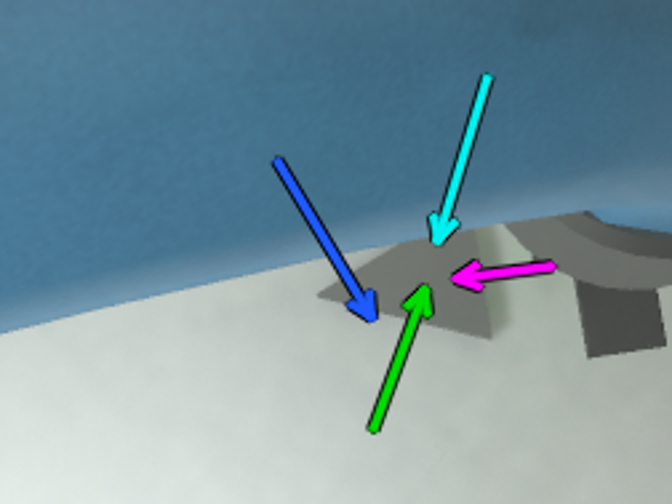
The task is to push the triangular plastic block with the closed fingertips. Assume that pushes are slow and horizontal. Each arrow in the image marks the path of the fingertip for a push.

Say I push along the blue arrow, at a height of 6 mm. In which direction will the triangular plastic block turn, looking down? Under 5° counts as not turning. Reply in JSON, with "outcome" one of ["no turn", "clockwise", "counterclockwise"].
{"outcome": "counterclockwise"}

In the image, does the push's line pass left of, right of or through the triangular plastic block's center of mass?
Left of it

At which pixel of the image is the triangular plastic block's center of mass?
(426, 279)

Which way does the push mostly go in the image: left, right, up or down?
down

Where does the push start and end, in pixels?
From (277, 161) to (371, 316)
